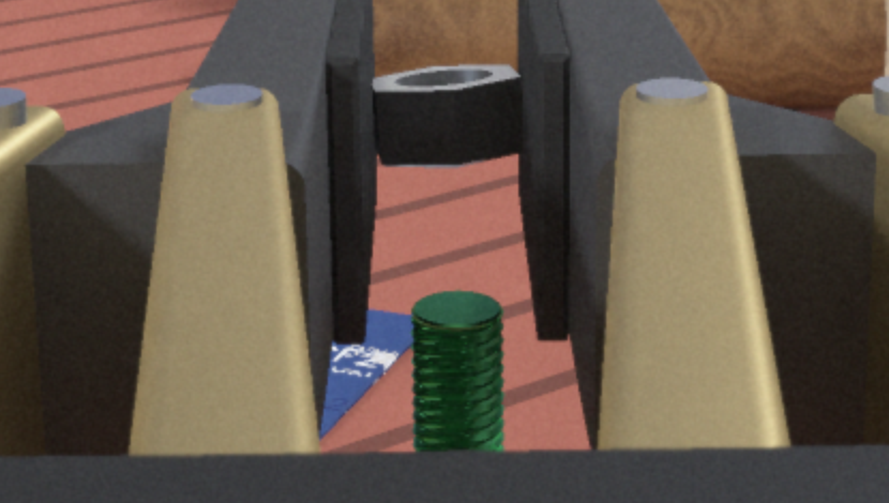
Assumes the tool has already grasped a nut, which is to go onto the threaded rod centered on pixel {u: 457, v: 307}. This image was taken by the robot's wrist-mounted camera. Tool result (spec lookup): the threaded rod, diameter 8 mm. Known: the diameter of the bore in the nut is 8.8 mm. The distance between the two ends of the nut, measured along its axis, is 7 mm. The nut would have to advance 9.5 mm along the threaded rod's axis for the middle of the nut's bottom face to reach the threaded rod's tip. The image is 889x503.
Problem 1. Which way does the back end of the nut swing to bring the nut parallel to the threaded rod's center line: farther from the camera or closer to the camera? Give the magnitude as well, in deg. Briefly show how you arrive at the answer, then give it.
Bottom at (450, 152)
10 mm back along its center line: (440, 42)
If it were straight, that would be at (448, 44)
The difference has a component of 3.9 px farther from the camera
At about 2.98 px/mm, that's 3.9 / 2.98 = 1.3 mm
Its back end leans asin(1.3 / 10) = 7° that way, so its bottom points closer to the camera
Answer: 7° closer
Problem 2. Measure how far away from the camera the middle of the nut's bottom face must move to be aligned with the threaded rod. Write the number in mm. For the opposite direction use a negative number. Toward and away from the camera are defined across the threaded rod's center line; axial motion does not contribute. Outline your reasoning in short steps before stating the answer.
Bottom at (450, 152), threaded rod at (457, 307)
Gap along the axis ≈ 9.5 mm
Pushed straight on, it lands at (451, 252)
Its miss has a component of 54.9 px farther from the camera
Scale that way ≈ 4.36 px/mm
Offset = 54.9 / 4.36 = 12.6 mm
Answer: -12.6
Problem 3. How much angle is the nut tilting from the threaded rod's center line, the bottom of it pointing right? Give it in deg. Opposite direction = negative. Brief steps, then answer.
Bottom at (450, 152)
10 mm back along its center line: (440, 42)
If it were straight, that would be at (448, 44)
The difference has a component of 8.3 px left
At about 11.33 px/mm, that's 8.3 / 11.33 = 0.7 mm
Its back end leans asin(0.7 / 10) = 4° that way, so its bottom points right
Answer: 4
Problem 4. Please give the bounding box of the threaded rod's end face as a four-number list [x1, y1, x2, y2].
[411, 289, 502, 325]
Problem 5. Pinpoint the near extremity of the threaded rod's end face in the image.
(457, 325)
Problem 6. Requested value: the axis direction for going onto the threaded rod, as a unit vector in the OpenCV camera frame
[0.01, 0.97, 0.25]
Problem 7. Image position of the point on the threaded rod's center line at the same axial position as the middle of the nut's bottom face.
(455, 200)
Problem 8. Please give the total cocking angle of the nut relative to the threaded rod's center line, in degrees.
9
